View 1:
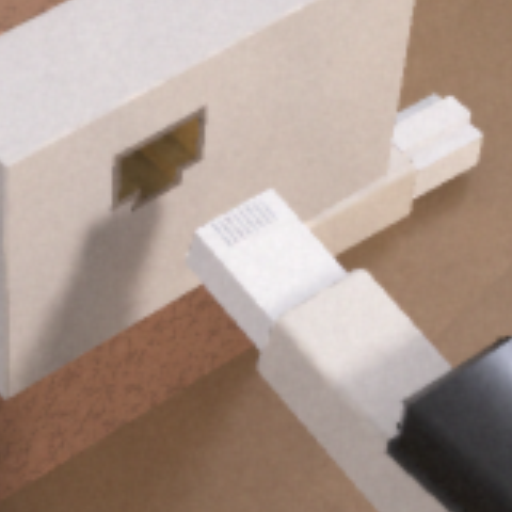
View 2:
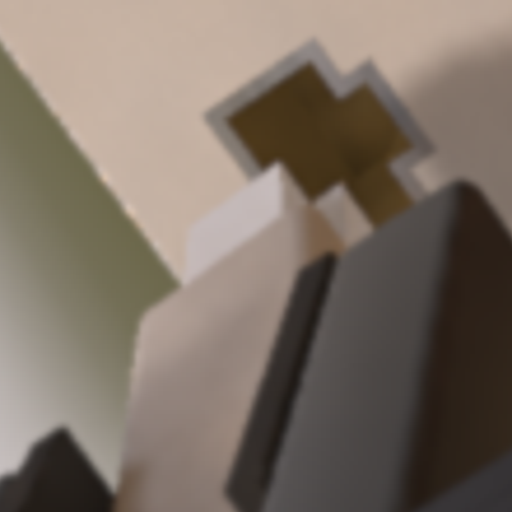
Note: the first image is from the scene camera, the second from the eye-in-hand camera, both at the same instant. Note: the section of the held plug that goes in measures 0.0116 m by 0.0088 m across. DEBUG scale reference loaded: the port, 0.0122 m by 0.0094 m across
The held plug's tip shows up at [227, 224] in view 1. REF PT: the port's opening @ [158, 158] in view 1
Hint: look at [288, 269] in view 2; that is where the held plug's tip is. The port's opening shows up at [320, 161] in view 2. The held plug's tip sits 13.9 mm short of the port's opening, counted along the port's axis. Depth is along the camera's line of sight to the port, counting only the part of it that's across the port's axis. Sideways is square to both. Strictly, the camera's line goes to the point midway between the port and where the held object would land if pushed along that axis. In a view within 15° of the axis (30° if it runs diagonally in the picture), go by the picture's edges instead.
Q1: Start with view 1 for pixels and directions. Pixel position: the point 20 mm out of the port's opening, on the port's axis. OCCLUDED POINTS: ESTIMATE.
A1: [268, 256]

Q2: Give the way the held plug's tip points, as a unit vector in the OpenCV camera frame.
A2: [-0.61, -0.72, 0.34]

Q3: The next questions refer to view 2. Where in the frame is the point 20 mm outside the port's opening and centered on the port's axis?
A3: [274, 290]

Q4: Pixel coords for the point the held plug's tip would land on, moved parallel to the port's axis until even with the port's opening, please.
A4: [319, 182]

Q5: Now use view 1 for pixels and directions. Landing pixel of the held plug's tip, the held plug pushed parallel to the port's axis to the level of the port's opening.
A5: [151, 156]

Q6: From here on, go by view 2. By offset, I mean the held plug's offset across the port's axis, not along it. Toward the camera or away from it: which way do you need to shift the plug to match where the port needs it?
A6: Toward

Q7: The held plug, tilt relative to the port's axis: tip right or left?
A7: left

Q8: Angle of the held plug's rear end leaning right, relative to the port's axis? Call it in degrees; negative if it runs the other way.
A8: +7

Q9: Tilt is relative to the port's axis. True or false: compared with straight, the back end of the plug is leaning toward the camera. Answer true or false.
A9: true

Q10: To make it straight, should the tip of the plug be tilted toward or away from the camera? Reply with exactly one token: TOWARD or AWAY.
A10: TOWARD
